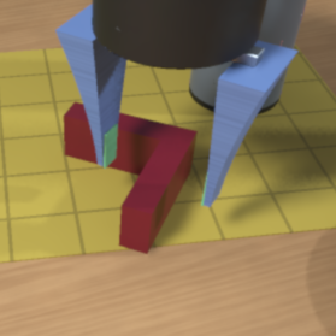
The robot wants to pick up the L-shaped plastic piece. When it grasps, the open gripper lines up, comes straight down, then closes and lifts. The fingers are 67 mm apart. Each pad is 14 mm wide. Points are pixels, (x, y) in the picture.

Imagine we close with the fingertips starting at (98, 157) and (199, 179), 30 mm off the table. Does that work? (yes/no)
yes
